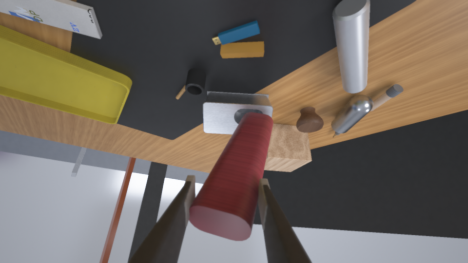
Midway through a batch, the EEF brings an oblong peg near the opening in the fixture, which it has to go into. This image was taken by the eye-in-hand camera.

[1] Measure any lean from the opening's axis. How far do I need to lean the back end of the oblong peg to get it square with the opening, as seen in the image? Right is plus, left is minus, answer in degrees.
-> 14°
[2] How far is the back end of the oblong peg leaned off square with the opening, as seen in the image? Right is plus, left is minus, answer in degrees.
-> -14°
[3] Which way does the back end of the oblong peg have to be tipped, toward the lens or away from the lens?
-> Away from the lens
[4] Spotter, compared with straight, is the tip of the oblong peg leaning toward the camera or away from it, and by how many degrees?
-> Away from the camera, 4°
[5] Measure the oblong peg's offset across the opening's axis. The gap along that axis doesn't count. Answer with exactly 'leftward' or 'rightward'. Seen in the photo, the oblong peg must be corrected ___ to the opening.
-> leftward
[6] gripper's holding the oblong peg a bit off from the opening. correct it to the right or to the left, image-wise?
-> to the left
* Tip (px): [257, 121]
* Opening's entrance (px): [249, 117]
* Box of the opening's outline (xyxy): [234, 108, 264, 125]
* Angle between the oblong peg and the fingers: 17°
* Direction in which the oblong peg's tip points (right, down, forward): [0.26, -0.44, 0.86]
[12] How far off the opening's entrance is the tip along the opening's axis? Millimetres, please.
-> Hard to tell from this far: probably 8 to 33 mm. A closer look would settle it.
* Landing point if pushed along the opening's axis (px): [256, 117]
